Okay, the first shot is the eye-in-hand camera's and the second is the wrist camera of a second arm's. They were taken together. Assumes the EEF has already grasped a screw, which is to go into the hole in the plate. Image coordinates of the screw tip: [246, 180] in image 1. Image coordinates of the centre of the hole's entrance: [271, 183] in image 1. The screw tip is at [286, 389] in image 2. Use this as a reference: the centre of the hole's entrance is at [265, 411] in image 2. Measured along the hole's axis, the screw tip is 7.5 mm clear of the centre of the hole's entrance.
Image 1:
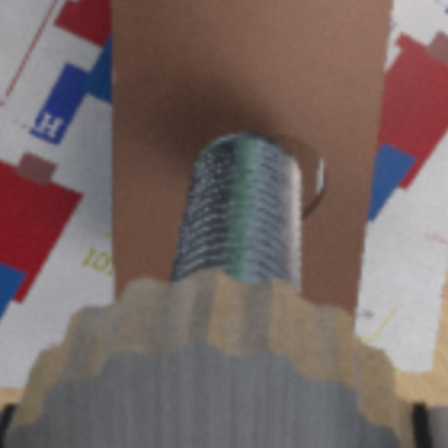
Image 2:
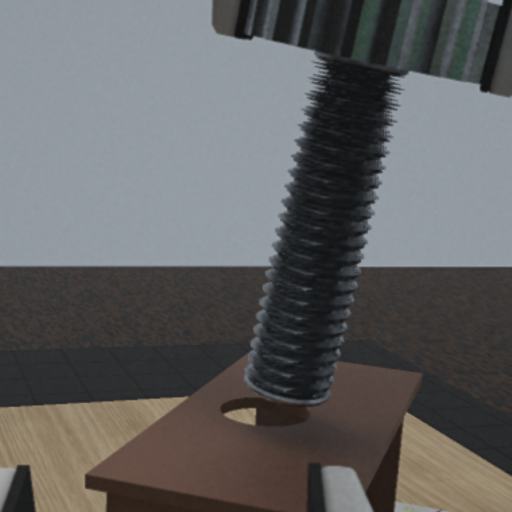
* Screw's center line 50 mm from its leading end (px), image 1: [228, 336]
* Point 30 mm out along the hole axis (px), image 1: [294, 272]
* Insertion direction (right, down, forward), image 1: [-0.16, -0.49, 0.86]
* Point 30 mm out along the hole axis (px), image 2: [274, 282]
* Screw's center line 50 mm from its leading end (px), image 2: [336, 168]
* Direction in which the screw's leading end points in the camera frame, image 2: [-0.20, 0.94, 0.28]
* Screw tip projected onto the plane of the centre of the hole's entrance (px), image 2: [283, 421]
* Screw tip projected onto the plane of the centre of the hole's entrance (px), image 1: [242, 160]
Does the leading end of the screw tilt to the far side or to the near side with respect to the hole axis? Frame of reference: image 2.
Far side
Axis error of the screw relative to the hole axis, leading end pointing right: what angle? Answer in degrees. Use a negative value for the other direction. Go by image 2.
-8.1
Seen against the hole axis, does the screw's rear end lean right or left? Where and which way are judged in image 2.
Right
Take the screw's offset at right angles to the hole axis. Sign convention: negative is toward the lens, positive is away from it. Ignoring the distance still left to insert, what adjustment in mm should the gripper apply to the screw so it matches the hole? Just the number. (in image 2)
6.3
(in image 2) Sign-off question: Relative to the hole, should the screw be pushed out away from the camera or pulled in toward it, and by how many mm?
Out away from the camera, 6.3 mm
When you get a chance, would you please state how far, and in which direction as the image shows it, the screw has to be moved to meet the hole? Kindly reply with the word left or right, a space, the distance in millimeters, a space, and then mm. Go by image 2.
left 4.3 mm
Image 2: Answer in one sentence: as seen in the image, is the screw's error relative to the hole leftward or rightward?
Its error is rightward.
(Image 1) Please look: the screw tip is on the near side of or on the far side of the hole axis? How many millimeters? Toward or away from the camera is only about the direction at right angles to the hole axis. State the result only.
Near side, 6.3 mm
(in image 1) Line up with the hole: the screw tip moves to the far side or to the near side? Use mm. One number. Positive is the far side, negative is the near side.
6.3
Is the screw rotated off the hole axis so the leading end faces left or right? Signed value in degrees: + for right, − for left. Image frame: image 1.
8.1
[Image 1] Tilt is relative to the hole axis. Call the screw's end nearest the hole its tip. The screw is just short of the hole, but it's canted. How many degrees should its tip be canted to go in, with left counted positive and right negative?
+8.1°
